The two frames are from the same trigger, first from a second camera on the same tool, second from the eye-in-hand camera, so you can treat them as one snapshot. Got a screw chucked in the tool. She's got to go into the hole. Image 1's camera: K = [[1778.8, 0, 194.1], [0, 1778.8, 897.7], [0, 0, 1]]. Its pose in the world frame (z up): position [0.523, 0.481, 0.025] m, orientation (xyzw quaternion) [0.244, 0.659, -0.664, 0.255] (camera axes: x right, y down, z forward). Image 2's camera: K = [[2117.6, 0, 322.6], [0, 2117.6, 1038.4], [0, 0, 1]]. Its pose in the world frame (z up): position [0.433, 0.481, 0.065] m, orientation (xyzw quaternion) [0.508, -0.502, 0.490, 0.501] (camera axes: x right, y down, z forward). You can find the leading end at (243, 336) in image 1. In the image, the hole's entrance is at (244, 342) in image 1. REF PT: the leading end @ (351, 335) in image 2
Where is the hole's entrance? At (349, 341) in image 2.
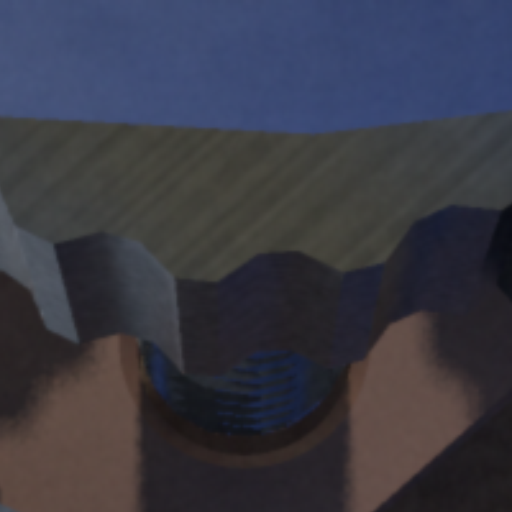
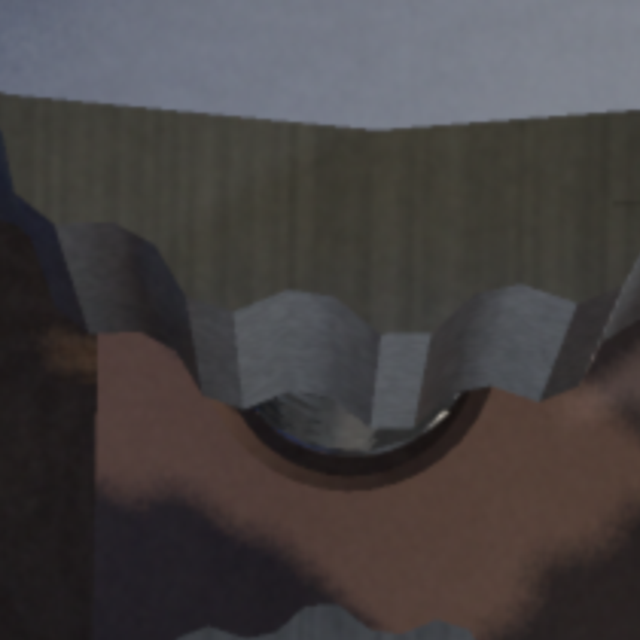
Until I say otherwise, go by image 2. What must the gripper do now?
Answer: It's lined up and straight, so guide it straight in.
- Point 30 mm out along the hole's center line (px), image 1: (249, 219)
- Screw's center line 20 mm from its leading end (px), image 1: (244, 251)
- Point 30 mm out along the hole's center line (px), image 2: (346, 190)
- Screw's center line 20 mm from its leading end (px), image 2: (357, 243)
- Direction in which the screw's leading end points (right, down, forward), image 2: [-0.01, -0.02, 1.00]
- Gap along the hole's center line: 1.5 mm
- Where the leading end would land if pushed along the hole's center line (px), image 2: (351, 341)
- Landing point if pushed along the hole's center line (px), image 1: (243, 341)
